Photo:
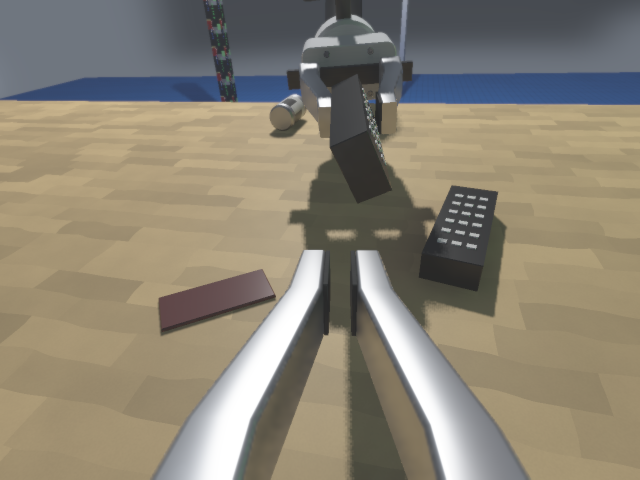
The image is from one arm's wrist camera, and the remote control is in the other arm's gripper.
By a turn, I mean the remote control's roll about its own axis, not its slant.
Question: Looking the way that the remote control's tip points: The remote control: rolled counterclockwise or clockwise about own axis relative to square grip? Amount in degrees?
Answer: 22° clockwise

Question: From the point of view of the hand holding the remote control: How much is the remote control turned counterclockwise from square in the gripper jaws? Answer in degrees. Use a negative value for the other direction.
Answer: -22

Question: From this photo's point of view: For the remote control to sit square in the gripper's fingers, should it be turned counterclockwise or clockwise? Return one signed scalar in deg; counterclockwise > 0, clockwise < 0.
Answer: -22

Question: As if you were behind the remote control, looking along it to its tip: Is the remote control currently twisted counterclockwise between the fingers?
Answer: no
